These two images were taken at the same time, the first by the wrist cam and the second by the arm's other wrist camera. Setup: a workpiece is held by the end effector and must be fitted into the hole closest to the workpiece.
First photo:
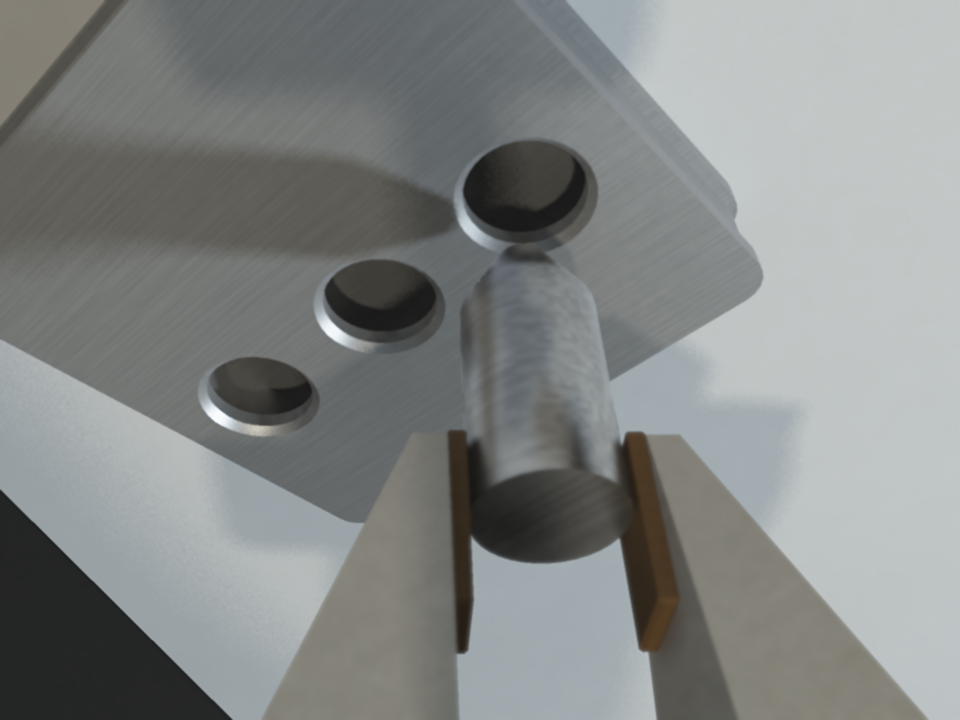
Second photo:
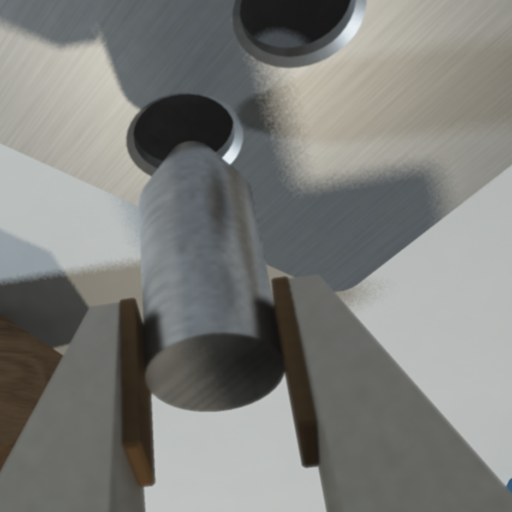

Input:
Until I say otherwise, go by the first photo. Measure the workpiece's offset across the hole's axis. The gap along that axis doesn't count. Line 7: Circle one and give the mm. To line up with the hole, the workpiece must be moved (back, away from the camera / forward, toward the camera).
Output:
Forward, toward the camera, 4.1 mm
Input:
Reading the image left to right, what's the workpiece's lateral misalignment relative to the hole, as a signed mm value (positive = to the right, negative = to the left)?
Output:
-1.9 mm
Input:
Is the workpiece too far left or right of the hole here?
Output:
left
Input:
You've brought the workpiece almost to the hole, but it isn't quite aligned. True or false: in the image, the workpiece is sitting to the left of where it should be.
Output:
True
